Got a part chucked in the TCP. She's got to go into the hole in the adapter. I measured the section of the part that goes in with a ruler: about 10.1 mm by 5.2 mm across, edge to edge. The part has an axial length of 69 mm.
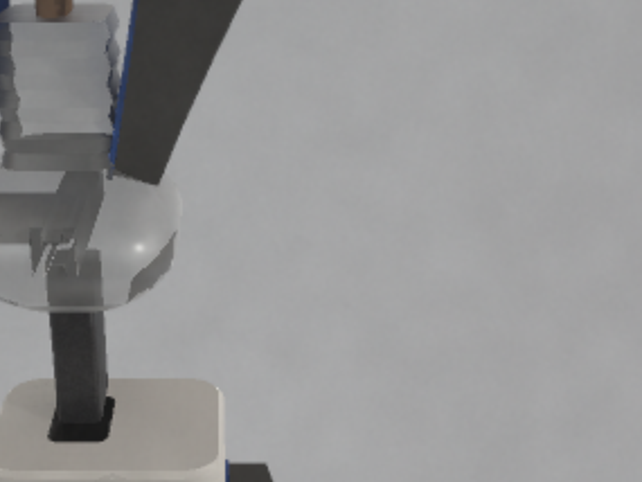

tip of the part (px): (84, 404)
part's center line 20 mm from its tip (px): (72, 245)
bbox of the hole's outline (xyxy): [50, 396, 112, 441]
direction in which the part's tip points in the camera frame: [0.00, 0.85, 0.52]
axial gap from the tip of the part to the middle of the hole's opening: 0.2 mm
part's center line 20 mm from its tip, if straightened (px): (72, 245)
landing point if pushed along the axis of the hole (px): (84, 405)
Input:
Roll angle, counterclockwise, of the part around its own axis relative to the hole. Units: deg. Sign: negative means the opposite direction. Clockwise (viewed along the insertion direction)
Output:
0.0
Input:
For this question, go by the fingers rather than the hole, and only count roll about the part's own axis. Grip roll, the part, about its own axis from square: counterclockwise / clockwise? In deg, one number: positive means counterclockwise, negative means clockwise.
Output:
+0.9
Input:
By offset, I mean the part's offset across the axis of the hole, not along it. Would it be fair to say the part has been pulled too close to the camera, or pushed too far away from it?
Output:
pushed
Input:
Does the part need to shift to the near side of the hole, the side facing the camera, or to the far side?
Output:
near
